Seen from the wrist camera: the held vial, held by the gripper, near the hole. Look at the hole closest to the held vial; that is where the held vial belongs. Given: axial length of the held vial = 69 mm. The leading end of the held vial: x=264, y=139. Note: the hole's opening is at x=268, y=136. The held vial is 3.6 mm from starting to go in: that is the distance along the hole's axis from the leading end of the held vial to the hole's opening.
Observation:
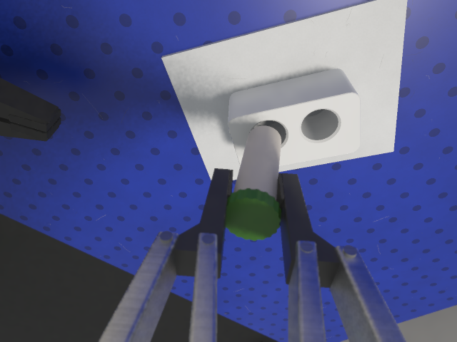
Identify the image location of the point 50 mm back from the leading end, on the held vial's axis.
x=255, y=192
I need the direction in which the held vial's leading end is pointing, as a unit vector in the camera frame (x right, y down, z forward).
[0.18, -0.58, 0.79]
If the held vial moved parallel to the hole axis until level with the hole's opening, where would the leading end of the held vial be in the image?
x=264, y=136
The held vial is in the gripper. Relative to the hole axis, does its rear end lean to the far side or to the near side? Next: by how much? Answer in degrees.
near side, 5 degrees
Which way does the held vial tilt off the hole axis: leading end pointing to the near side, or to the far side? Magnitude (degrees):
far side, 5 degrees
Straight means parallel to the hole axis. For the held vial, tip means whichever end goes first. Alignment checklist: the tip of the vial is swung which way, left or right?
right
